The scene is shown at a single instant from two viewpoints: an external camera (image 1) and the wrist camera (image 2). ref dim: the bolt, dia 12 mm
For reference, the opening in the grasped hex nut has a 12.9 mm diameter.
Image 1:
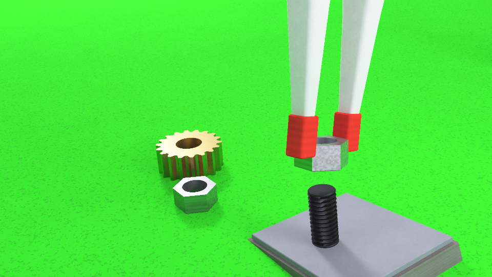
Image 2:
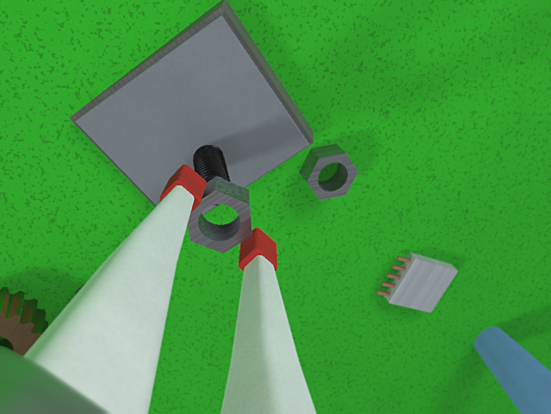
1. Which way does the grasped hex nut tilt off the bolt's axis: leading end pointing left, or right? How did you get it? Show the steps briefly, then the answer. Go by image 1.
Leading end at (321, 165)
10 mm back along its center line: (321, 141)
If it were straight, that would be at (319, 142)
The difference has a component of 1.7 px right
At about 2.52 px/mm, that's 1.7 / 2.52 = 0.7 mm
Its tail end leans asin(0.7 / 10) = 4° that way, so its leading end points left
Answer: Left
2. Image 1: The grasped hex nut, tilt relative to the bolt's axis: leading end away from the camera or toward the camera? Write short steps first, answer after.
If it were straight, the grasped hex nut would be seen about 67° from end-on
It's seen about 76° from end-on
Its tail end leans 76 - 67 = 9° away from the camera, so its leading end points toward the camera
Answer: Toward
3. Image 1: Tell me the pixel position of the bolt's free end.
(321, 189)
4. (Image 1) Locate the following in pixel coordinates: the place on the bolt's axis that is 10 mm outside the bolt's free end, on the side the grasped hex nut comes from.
(319, 167)
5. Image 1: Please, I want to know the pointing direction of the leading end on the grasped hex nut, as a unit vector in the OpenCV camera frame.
[0.03, 0.98, 0.20]
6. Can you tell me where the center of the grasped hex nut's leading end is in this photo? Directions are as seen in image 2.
(220, 207)
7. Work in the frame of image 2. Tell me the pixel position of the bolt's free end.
(214, 191)
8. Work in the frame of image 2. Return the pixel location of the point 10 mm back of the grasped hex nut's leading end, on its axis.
(219, 222)
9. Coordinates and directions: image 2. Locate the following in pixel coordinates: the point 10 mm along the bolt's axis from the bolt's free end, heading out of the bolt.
(217, 207)
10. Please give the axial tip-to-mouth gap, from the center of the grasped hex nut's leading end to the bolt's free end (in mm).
11.1
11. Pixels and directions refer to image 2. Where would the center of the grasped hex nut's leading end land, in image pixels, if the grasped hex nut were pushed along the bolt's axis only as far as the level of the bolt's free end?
(216, 189)
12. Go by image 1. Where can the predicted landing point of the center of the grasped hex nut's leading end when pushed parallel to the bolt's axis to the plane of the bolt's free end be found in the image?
(323, 190)
